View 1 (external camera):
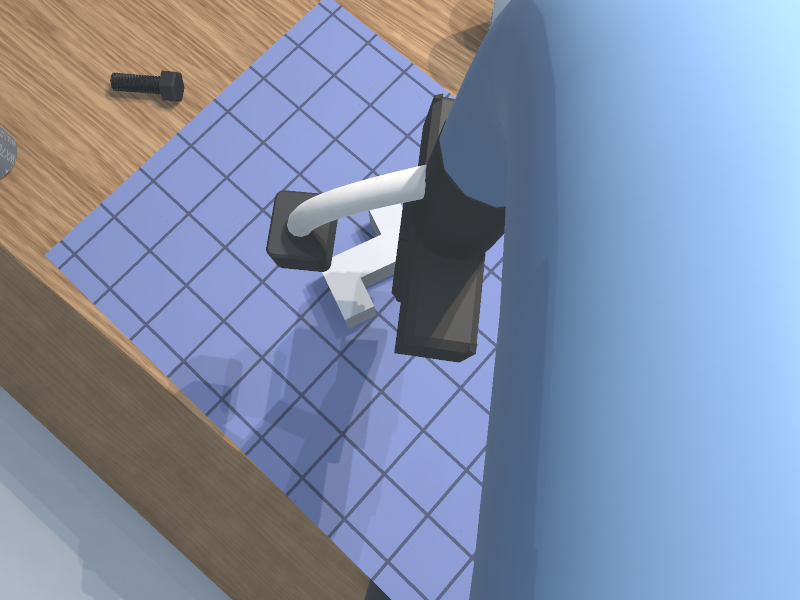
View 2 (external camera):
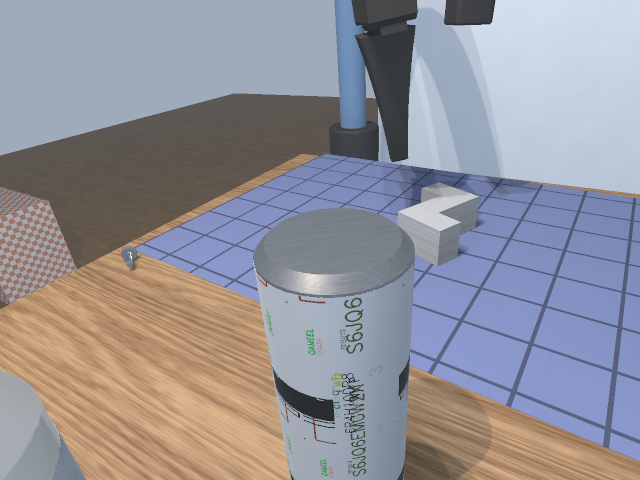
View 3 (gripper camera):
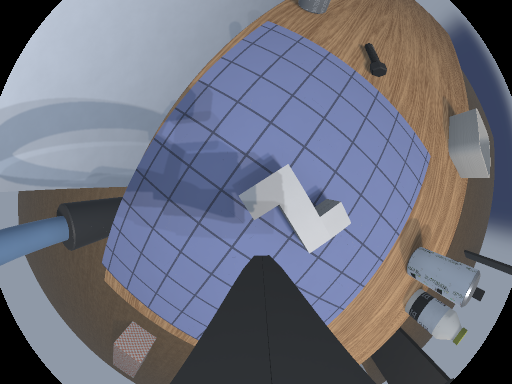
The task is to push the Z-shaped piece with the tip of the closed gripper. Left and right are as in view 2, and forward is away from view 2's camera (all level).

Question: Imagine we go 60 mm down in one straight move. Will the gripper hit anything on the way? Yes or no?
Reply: No
